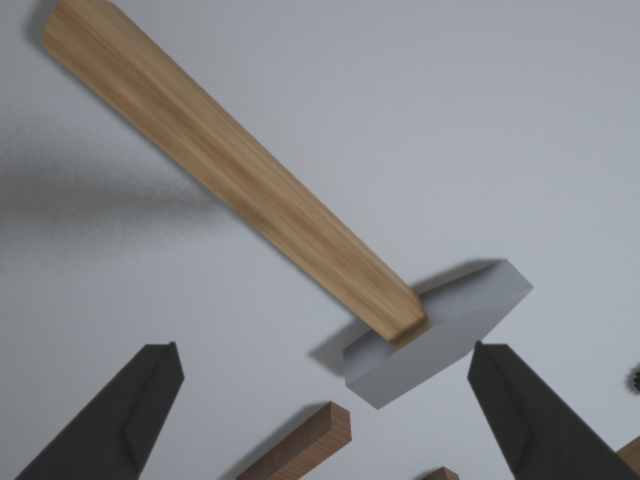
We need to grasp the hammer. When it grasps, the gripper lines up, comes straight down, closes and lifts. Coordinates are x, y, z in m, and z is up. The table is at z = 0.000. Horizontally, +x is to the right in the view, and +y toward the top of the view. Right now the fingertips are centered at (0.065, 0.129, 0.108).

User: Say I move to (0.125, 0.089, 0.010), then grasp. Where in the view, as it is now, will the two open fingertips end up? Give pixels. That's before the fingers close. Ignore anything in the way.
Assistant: (356, 284) and (493, 284)

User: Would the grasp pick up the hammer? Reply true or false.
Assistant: false

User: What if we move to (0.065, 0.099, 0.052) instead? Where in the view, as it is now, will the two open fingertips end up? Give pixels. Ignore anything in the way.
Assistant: (237, 314) and (410, 314)

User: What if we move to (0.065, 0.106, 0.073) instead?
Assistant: (224, 335) and (425, 334)

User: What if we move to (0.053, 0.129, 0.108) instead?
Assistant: (138, 359) and (427, 359)

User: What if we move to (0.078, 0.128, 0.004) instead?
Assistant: (273, 219) and (419, 218)

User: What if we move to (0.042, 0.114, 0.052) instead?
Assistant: (181, 289) and (361, 288)

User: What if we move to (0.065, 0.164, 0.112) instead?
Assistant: (146, 254) and (507, 252)

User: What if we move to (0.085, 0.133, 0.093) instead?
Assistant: (258, 312) and (516, 311)
